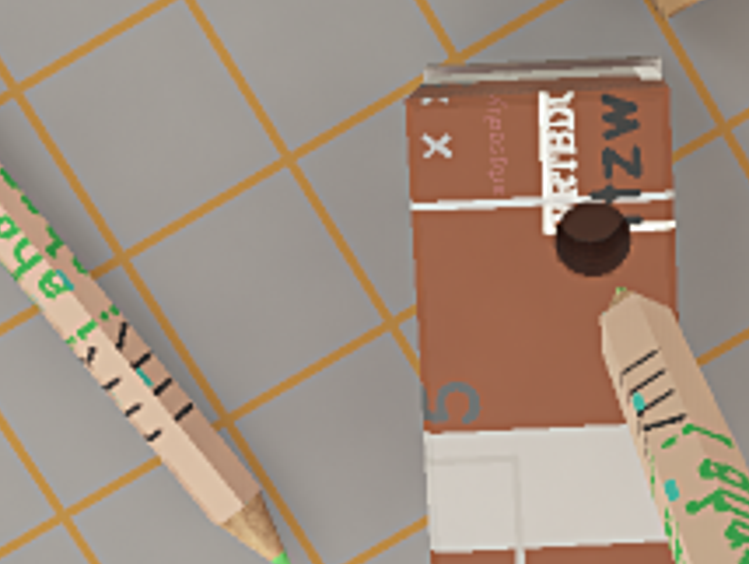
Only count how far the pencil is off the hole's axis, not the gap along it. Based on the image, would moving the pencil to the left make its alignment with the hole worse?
No

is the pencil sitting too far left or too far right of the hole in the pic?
too far right

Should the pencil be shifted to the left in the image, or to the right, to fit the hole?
It should be shifted to the left.

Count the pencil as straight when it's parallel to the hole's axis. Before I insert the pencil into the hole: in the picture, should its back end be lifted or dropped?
Lifted

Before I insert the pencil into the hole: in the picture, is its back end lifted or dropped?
Dropped

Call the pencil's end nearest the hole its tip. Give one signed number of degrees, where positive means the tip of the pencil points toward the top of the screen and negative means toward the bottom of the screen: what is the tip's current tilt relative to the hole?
8

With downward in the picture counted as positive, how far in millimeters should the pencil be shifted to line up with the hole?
-5.4 mm

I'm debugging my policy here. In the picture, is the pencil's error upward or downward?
Downward

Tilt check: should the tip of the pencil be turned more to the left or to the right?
right

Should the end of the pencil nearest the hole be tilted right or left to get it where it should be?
right

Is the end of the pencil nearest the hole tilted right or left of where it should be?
left
